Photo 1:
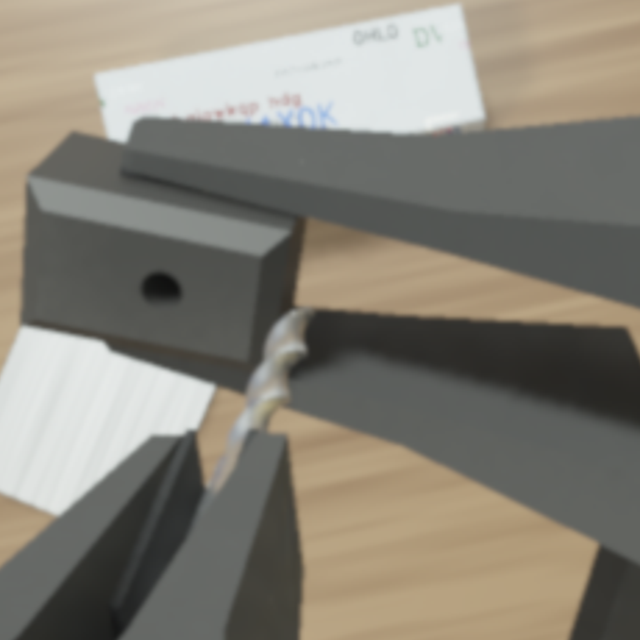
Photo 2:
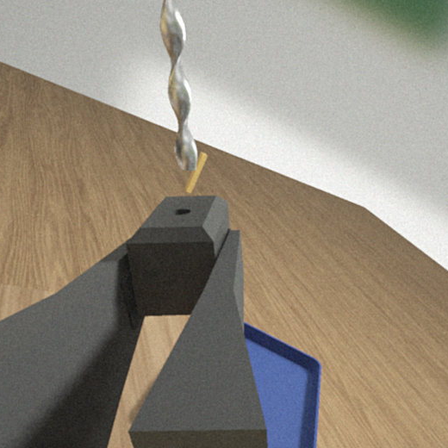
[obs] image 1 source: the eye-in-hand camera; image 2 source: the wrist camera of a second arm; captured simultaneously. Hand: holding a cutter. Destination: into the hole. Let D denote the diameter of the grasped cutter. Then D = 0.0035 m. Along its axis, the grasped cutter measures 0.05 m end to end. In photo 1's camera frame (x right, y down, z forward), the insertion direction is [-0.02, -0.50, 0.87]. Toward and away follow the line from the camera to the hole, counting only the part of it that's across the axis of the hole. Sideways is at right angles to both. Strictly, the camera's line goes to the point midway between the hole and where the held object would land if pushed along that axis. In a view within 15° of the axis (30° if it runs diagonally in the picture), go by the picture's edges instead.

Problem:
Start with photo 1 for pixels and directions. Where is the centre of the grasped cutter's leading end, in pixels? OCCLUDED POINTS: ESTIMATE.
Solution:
(297, 319)
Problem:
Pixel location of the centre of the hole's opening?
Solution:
(161, 290)
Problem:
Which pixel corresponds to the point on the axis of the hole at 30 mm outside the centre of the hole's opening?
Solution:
(73, 435)
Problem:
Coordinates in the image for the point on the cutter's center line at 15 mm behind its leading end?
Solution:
(269, 393)
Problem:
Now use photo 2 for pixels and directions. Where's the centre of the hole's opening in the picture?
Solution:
(180, 211)
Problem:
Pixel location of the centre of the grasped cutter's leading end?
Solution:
(187, 168)
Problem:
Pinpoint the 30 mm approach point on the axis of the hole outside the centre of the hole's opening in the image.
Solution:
(161, 48)
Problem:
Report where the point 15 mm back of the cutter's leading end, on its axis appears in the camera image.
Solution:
(176, 69)
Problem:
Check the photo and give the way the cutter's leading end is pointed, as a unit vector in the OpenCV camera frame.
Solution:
[0.01, 0.92, 0.39]
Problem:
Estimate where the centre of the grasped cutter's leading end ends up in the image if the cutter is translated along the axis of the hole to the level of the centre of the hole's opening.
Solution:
(195, 236)
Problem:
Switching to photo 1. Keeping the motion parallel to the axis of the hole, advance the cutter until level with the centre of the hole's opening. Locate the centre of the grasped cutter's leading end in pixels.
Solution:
(315, 271)
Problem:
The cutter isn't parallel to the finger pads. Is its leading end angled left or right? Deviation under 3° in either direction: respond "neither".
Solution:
neither
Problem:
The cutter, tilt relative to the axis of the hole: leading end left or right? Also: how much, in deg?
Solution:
0°
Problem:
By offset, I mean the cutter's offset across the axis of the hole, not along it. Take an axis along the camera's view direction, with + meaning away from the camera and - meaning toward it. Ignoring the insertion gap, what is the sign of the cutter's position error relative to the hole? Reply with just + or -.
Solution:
-
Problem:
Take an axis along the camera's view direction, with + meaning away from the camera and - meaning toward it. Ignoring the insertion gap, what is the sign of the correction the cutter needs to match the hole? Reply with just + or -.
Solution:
+
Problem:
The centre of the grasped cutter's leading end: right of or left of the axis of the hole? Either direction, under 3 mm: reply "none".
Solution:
right
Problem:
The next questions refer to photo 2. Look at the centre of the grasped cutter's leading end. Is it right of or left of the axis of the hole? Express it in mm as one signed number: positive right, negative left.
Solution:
2.0
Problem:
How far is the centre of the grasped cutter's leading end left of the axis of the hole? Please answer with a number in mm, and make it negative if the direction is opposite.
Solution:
-2.0
